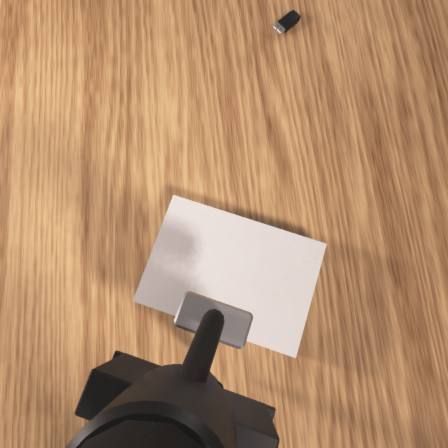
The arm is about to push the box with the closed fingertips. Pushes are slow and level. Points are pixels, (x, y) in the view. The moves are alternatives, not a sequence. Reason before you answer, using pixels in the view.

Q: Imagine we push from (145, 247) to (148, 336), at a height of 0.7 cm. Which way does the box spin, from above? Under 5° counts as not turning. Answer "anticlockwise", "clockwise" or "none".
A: Center of mass: (231, 273)
Looking along the push, its line passes 9.3 cm right of the center of mass.
Pushing on the right turns it counterclockwise.
Answer: anticlockwise

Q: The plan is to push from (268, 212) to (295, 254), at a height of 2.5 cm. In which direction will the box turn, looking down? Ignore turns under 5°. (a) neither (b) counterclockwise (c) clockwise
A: Center of mass: (231, 273)
Looking along the push, its line passes 6.9 cm left of the center of mass.
Pushing on the left turns it clockwise.
Answer: c

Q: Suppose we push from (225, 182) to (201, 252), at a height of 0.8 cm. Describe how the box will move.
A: Center of mass: (231, 273)
Looking along the push, its line passes 3.9 cm right of the center of mass.
Pushing on the right turns it counterclockwise.
Answer: It slides, and turns counterclockwise by about 20° (seen from above).

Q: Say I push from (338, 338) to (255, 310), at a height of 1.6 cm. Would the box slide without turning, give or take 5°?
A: Center of mass: (231, 273)
Looking along the push, its line passes 2.8 cm left of the center of mass.
Pushing on the left turns it clockwise.
Answer: No

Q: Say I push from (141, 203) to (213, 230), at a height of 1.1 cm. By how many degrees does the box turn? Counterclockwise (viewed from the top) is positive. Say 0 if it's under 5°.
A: Center of mass: (231, 273)
Looking along the push, its line passes 3.8 cm left of the center of mass.
Pushing on the left turns it clockwise.
Answer: -15
